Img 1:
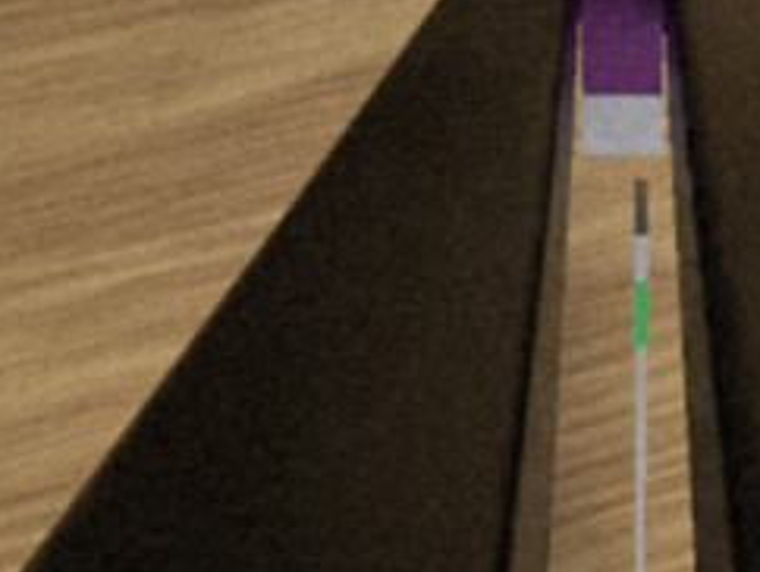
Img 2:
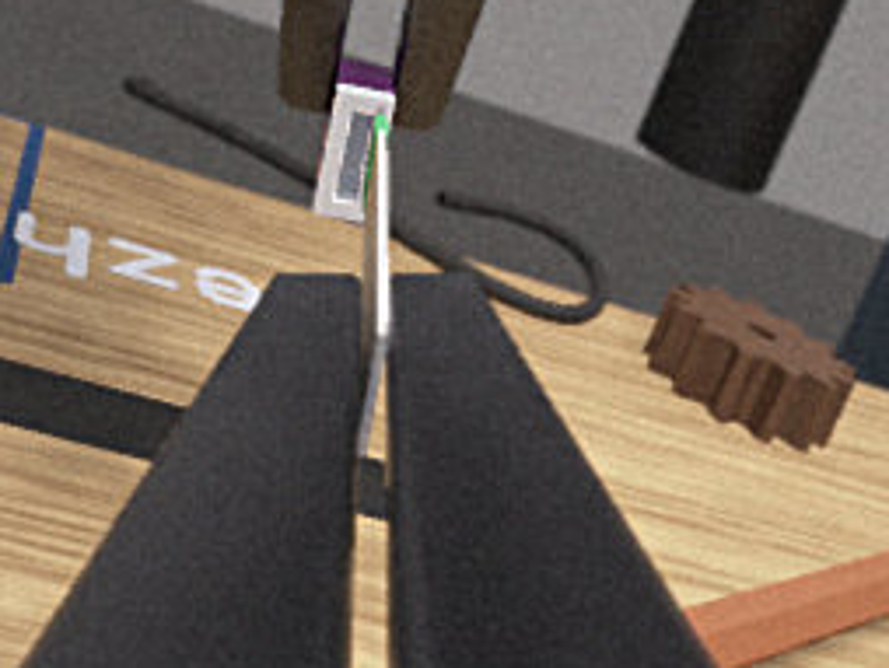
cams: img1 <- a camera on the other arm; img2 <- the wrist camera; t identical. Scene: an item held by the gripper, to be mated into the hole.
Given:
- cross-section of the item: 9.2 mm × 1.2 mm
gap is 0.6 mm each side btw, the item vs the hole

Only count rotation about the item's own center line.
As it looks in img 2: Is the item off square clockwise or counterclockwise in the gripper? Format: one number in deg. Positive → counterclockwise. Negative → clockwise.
-9

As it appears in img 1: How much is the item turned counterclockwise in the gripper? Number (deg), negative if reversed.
9
